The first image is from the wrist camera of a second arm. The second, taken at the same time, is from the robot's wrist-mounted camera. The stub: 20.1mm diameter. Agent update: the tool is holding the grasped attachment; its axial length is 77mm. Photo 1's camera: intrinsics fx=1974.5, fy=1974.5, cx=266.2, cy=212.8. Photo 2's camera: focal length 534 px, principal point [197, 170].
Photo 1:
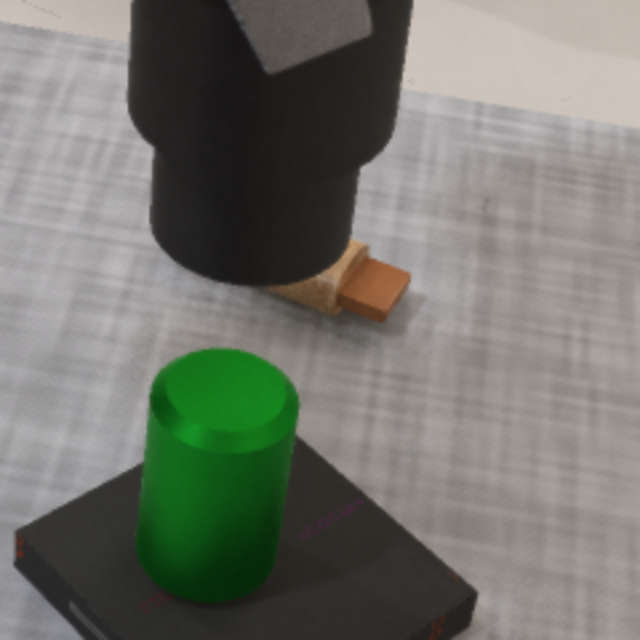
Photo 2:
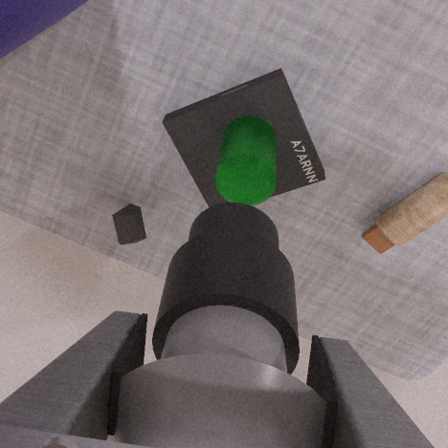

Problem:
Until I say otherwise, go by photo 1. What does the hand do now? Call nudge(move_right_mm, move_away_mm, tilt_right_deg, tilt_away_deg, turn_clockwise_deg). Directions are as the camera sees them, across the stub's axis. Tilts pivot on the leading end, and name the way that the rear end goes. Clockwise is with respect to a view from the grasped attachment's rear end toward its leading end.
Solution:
nudge(-0.4, 1.7, 1, -1, 0)
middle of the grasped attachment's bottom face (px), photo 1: [250, 224]
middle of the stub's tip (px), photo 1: [226, 388]
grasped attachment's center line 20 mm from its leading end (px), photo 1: [263, 89]
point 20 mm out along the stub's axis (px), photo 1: [240, 273]
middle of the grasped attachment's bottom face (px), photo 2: [233, 239]
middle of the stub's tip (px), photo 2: [245, 184]
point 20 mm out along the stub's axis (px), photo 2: [241, 220]
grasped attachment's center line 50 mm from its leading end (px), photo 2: [221, 390]
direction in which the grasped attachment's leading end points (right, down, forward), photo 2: [0.11, -0.49, 0.86]
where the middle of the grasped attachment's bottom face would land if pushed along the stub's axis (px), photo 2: [239, 183]
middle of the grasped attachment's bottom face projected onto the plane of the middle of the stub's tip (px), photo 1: [228, 397]
